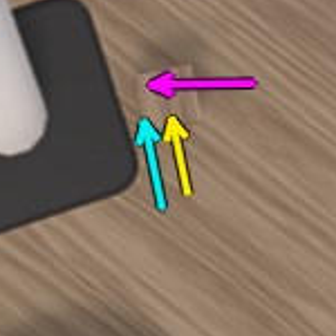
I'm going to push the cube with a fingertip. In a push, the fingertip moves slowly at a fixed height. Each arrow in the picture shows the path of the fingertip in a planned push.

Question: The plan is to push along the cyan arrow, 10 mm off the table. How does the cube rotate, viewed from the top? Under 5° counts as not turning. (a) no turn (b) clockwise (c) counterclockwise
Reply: b
